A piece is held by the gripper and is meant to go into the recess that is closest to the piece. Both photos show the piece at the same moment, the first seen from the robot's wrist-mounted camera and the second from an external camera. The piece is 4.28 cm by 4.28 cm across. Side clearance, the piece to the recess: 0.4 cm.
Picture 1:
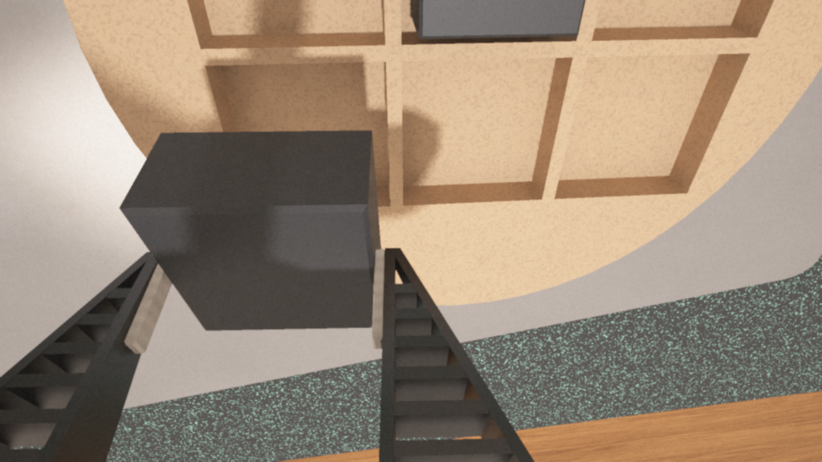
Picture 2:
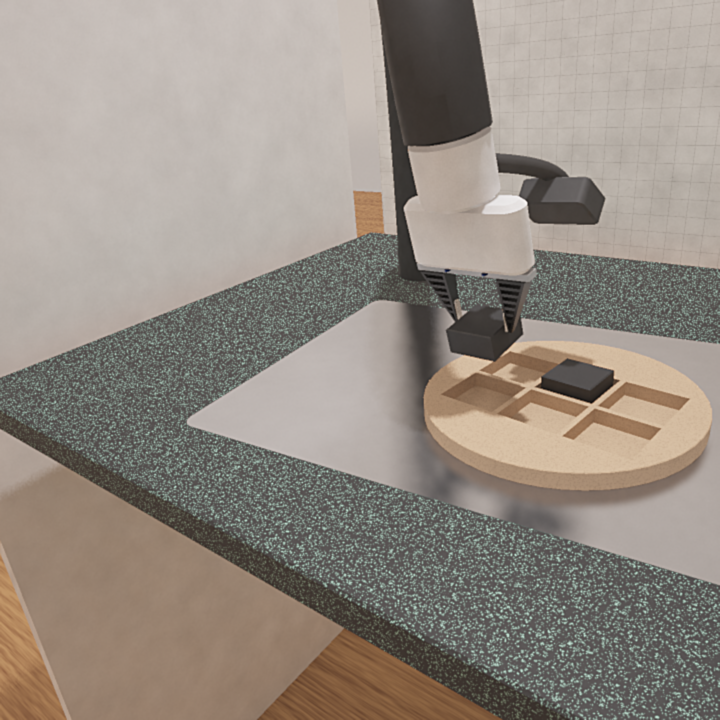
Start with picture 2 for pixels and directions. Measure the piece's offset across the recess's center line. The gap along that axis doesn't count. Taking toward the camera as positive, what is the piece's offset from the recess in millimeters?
-4.6 mm
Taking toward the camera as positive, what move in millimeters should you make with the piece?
4.6 mm
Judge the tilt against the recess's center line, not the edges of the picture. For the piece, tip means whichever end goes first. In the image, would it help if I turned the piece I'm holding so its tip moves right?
No
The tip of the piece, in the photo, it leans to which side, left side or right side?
right
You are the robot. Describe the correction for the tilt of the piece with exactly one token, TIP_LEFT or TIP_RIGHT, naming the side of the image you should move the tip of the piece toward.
TIP_LEFT
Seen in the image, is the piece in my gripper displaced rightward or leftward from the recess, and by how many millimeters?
Rightward, 3.1 mm
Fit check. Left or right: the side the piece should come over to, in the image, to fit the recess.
Left
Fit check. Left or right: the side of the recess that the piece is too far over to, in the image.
Right
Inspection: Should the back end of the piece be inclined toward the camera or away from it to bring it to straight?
The back end should be inclined 7.5° away from the camera.
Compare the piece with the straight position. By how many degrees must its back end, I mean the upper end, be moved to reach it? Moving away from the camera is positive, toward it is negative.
+7.5°
